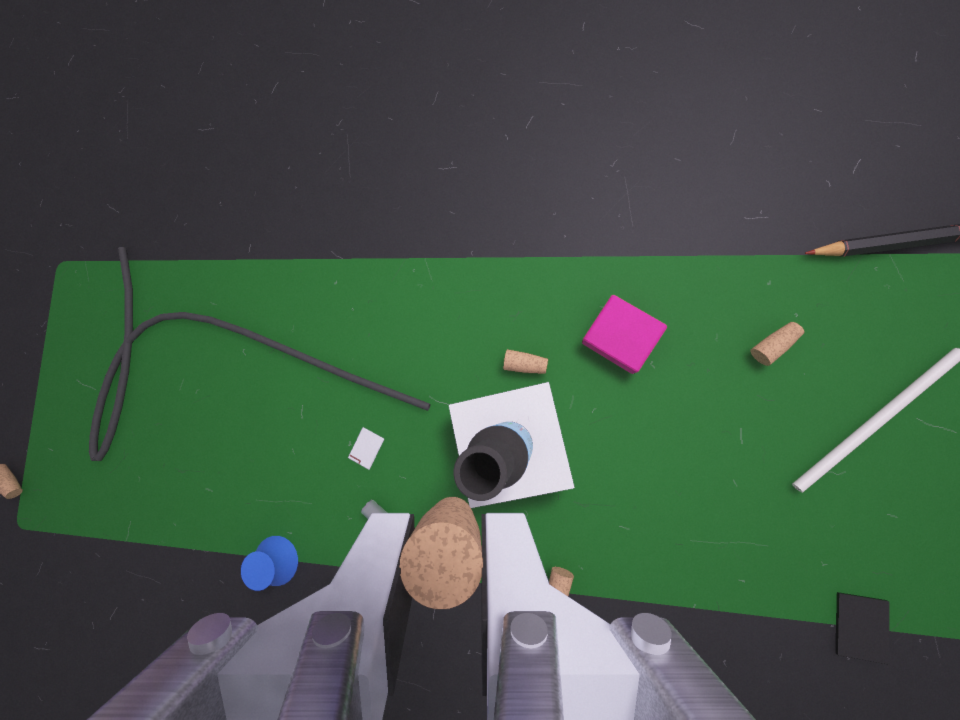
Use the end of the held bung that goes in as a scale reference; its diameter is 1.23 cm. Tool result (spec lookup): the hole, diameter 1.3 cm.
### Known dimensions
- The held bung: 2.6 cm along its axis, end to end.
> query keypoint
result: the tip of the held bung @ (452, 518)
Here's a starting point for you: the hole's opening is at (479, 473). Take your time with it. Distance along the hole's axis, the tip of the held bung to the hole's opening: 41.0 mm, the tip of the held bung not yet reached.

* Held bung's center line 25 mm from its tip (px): (441, 562)
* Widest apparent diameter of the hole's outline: 42 px
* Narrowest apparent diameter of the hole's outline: 40 px
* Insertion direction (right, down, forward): [0.16, 0.11, 0.98]
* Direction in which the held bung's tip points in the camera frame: [0.00, 0.09, 1.00]
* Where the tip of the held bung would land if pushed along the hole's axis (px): (481, 485)
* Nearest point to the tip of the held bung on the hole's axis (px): (450, 501)

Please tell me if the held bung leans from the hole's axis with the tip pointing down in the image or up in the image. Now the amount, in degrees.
Up, 1°

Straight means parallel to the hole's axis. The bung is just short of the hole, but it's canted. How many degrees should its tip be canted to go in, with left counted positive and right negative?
-9°

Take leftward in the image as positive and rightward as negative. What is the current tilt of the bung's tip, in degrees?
9°

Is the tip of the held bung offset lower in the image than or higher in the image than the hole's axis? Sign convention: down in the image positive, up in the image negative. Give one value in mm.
3.7
